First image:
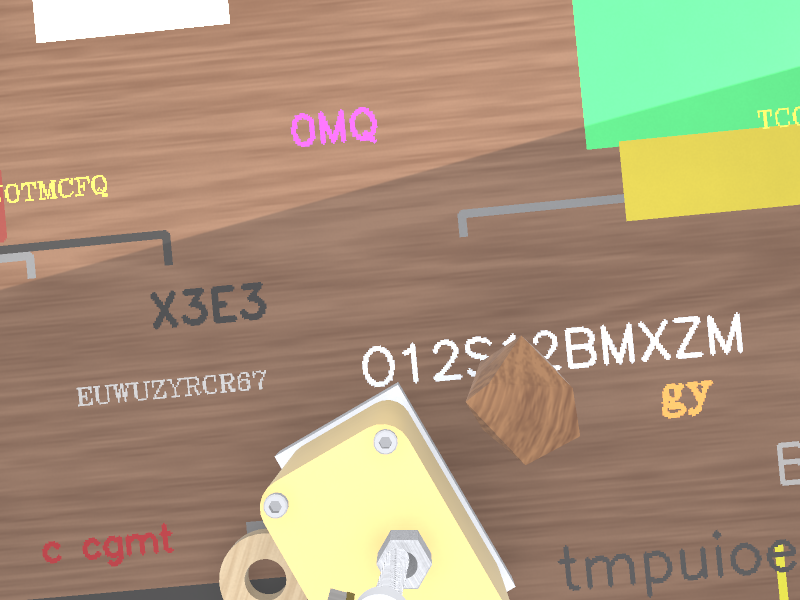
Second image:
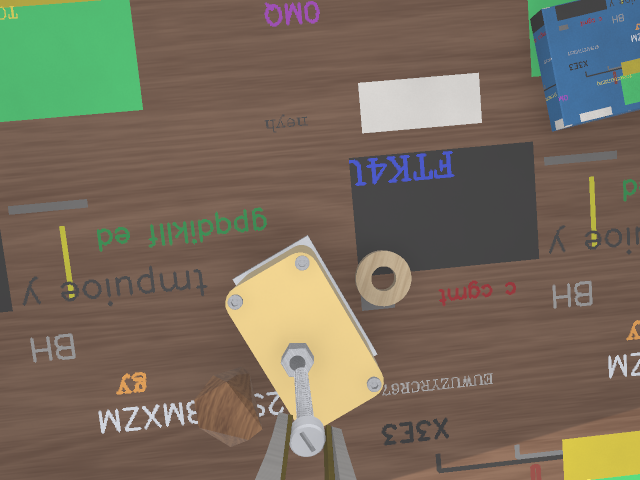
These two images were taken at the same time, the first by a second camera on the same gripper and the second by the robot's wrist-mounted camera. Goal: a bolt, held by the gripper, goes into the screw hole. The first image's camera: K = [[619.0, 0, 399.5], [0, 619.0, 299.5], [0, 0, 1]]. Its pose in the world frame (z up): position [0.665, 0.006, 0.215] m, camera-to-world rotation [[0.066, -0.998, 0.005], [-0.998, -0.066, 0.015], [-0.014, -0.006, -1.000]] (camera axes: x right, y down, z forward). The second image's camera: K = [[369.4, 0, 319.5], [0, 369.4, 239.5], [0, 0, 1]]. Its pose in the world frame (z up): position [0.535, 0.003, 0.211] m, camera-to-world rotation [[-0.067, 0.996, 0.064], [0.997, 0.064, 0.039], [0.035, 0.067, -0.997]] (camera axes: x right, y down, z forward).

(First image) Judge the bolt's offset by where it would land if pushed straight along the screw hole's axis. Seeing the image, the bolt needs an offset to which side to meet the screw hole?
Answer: The right

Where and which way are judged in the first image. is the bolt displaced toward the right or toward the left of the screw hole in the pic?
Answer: toward the left

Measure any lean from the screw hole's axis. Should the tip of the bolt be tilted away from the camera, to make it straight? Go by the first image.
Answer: No

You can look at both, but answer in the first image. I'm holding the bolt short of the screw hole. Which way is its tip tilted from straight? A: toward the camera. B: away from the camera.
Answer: B

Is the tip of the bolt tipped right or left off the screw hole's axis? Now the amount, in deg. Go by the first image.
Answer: 4 degrees right

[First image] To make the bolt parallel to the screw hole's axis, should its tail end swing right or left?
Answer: Right

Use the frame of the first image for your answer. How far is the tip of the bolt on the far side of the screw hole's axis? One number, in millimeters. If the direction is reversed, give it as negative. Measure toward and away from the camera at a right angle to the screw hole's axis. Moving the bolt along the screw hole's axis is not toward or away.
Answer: -3.0

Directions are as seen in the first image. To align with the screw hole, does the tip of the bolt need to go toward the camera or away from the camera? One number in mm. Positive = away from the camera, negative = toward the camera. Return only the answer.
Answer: 3.0

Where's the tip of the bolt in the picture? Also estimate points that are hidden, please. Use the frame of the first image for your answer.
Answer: [397, 558]

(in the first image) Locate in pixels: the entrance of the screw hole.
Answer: [404, 565]

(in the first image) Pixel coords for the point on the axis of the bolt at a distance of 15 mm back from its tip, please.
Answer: [392, 579]

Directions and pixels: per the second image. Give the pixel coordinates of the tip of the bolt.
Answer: [300, 373]

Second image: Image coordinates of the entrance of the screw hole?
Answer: [297, 363]

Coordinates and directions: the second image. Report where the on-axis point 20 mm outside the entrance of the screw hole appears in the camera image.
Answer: [296, 384]

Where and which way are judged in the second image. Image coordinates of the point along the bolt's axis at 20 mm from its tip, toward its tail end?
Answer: [303, 401]

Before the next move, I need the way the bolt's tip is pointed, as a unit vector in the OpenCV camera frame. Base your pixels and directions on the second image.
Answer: [-0.10, -0.16, 0.98]

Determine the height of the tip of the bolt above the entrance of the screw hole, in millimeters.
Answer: 3.3

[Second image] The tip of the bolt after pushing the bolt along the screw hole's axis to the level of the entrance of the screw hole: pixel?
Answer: [301, 370]

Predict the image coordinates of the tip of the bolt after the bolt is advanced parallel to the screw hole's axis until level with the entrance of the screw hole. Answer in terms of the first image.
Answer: [398, 553]

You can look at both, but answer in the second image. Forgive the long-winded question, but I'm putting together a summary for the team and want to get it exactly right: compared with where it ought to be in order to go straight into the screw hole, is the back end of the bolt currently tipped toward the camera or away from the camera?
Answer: Away

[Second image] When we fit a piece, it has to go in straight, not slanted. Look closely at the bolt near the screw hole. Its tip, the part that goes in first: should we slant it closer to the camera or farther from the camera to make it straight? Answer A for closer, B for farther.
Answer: B

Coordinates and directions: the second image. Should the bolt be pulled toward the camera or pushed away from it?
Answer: pulled

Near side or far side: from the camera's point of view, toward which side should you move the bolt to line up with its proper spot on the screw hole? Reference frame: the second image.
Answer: Near side
